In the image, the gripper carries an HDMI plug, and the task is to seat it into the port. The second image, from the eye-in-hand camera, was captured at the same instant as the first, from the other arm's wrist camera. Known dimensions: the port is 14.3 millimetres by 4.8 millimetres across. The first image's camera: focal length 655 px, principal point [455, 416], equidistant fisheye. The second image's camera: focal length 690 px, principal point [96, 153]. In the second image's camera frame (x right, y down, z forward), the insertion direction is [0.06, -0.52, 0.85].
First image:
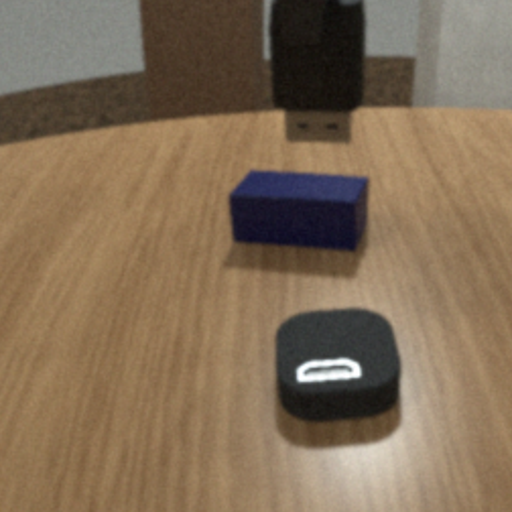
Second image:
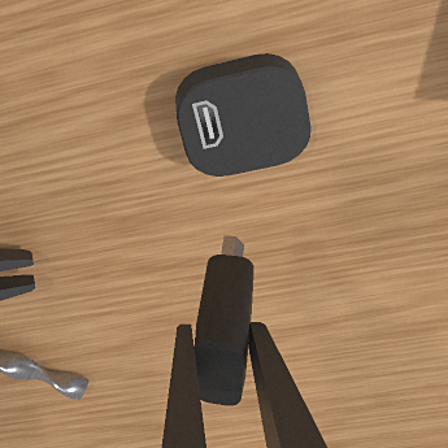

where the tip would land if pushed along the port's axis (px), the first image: [325, 368]

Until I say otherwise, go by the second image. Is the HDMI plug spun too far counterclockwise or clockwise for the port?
Clockwise

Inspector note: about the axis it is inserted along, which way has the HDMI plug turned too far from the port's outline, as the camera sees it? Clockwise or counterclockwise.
clockwise
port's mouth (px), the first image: [328, 370]
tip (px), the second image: [233, 259]
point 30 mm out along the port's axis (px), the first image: [324, 275]
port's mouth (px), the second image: [208, 124]
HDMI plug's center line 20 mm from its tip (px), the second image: [224, 323]
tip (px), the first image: [319, 137]
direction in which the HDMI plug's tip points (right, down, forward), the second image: [0.25, -0.52, 0.82]
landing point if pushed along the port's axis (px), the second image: [210, 122]
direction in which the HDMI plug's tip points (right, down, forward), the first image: [-0.10, 0.58, 0.81]
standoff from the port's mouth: 65 mm

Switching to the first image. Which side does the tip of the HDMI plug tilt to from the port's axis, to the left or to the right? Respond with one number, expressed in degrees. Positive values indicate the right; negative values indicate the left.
1

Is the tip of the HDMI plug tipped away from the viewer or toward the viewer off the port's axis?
away

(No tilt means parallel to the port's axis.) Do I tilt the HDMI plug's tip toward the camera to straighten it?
Yes.
